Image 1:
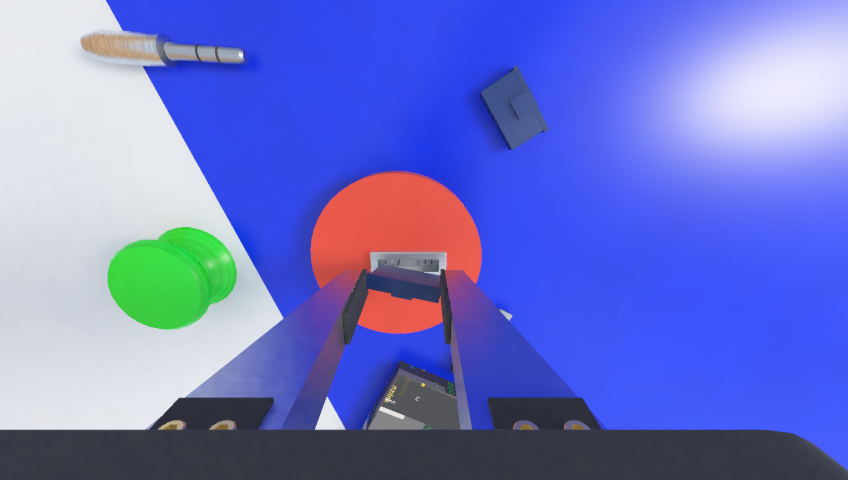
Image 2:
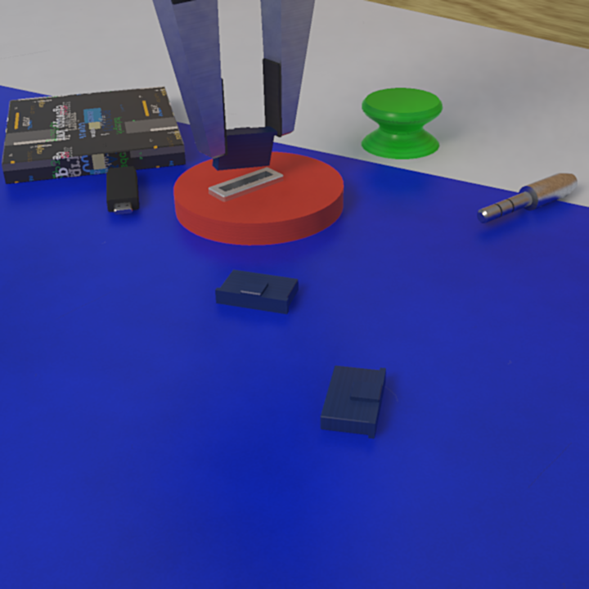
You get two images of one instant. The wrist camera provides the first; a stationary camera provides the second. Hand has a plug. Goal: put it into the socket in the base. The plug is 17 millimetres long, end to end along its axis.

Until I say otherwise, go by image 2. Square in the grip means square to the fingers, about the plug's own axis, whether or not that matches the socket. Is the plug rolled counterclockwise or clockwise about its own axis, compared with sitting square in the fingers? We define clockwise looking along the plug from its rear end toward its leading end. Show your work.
Across its leading end, its midline runs from (214, 168) to (267, 163)
Square in the fingers, that would run from (216, 170) to (264, 161)
So it's rolled about 9° clockwise
So: Clockwise
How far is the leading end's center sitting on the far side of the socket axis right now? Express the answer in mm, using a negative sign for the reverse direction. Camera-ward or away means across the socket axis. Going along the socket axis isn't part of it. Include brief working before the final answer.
Image 2: leading end at (241, 166), socket at (246, 181)
Image 1: leading end at (410, 275), socket at (408, 265)
Let g be the gap along the axis, d the offset away from image 2's camera, and s the offset to the right in image 2
s ≈ -2.0 mm
In image 2 it looks 6.8 mm out along the axis: 0.91 g + 0.41 d = 6.8
In image 1 it looks 4.0 mm out along the axis: 0.38 g + 0.82 d - 0.44 s = 4.0
Solving: g = 7.3 mm, d = 0.4 mm
So: 0.4
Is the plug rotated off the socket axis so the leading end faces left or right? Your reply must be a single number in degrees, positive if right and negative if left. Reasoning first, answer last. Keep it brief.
Leading end at (241, 166)
10 mm back along its center line: (244, 145)
If it were straight, that would be at (239, 145)
The difference has a component of 4.2 px right
At about 2.27 px/mm, that's 4.2 / 2.27 = 1.9 mm
Its rear end leans asin(1.9 / 10) = 11° that way, so its leading end points left
So: -11
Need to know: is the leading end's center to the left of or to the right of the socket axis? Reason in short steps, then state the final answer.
Leading end at (241, 166), socket at (246, 181)
Gap along the axis ≈ 7.2 mm
Pushed straight in, it lands at (241, 180)
Its miss has a component of 4.4 px left
Scale that way ≈ 2.21 px/mm
Offset = 4.4 / 2.21 = 2.0 mm
So: Left
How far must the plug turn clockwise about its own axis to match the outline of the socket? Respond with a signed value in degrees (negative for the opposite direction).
-9
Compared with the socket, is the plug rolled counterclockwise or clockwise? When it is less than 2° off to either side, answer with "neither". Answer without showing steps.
Clockwise
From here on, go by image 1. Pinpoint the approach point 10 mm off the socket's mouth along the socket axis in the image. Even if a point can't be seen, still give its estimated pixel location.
(407, 274)
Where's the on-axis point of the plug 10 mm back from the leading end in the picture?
(406, 282)
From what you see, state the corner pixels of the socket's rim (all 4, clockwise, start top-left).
(377, 259), (439, 259), (438, 272), (377, 272)
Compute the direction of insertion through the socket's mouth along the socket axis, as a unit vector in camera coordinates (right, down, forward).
[0.00, -0.30, 0.95]
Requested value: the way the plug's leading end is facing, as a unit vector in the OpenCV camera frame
[0.13, -0.17, 0.98]
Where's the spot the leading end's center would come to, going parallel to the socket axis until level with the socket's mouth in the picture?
(411, 269)
